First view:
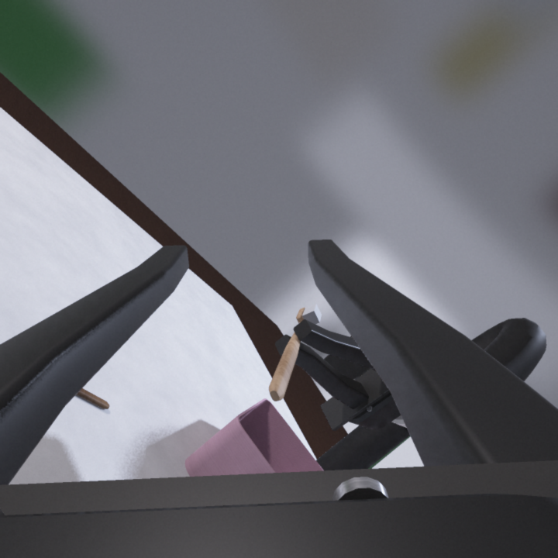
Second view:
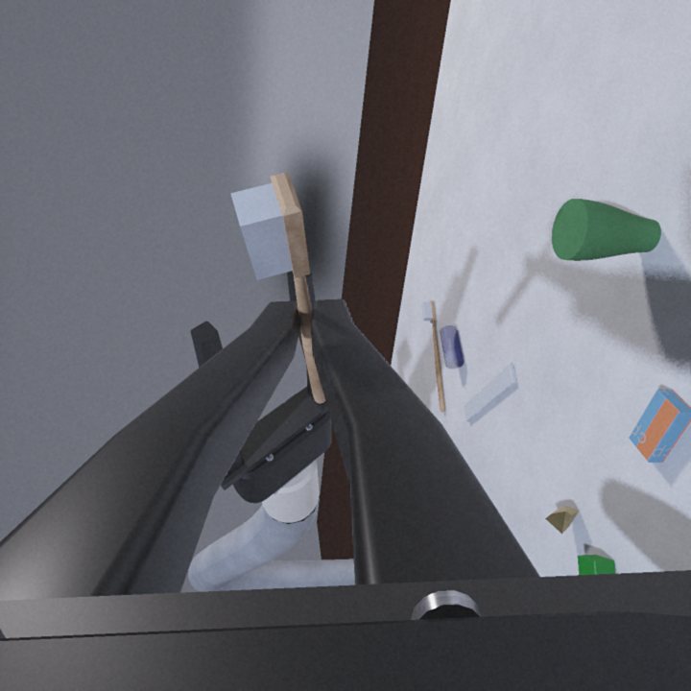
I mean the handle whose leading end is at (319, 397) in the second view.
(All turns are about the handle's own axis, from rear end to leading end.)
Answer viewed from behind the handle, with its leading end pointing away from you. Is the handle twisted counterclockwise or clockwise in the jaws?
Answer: Counterclockwise
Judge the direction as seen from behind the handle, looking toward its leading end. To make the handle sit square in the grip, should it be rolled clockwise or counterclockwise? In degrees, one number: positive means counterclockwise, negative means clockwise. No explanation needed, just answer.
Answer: -15
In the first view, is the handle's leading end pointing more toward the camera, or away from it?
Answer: Toward
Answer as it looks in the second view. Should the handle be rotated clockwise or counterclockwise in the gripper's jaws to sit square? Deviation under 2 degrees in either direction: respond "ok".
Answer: Clockwise
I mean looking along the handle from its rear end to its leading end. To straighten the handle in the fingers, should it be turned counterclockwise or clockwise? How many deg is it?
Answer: Clockwise, 15 degrees
